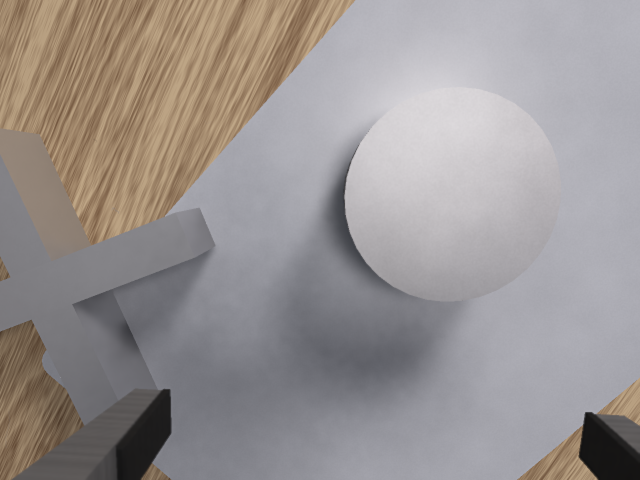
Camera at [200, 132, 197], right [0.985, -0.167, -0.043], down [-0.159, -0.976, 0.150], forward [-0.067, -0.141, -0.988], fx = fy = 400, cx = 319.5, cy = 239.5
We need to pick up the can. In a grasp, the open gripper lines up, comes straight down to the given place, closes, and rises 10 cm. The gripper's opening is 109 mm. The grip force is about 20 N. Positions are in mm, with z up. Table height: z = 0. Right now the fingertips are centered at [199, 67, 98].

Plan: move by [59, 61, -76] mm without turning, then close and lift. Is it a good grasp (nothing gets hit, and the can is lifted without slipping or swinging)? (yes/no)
yes
